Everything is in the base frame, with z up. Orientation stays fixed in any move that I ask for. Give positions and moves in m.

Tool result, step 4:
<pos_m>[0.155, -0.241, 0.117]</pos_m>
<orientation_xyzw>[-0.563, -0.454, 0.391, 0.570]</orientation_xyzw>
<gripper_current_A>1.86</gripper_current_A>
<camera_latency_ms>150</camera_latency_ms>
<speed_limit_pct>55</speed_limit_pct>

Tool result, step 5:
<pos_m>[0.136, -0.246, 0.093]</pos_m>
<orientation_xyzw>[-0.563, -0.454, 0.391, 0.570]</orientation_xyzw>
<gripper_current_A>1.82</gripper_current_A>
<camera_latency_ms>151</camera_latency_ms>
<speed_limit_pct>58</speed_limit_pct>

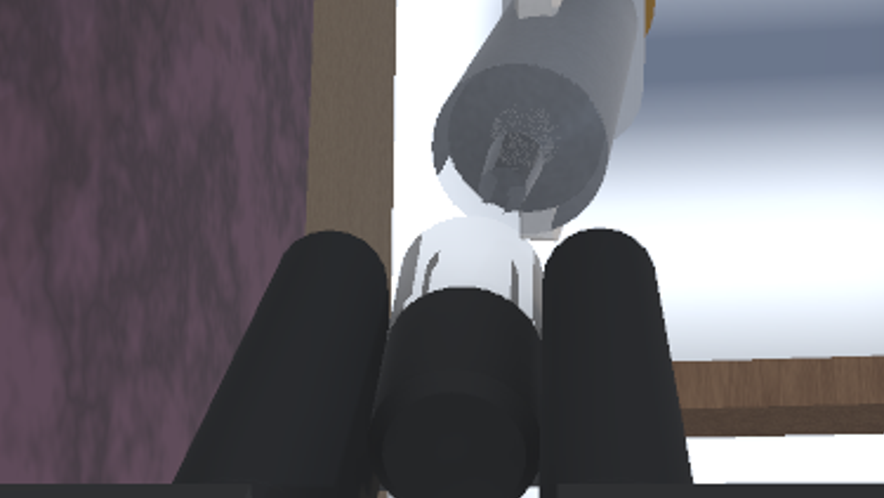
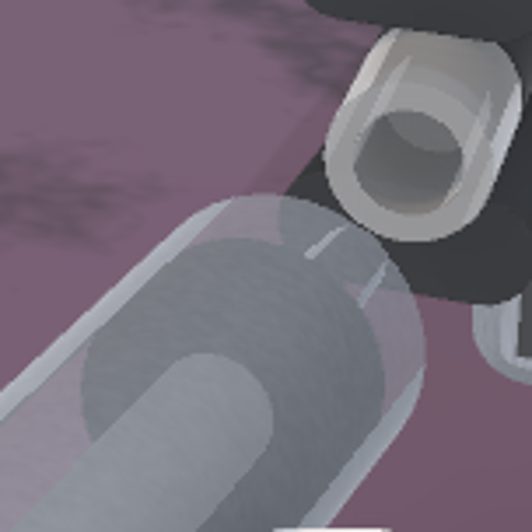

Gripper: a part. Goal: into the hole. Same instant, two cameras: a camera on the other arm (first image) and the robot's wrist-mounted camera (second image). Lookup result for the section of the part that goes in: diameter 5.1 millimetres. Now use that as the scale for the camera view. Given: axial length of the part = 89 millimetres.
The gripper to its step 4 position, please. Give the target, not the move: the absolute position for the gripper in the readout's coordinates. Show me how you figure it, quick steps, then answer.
Now at [0.136, -0.246, 0.093]
Move by [0.019, 0.005, 0.024]
x: 0.136 + 0.019 = 0.155
y: -0.246 + 0.005 = -0.241
z: 0.093 + 0.024 = 0.117
Answer: [0.155, -0.241, 0.117]
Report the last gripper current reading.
1.82 A
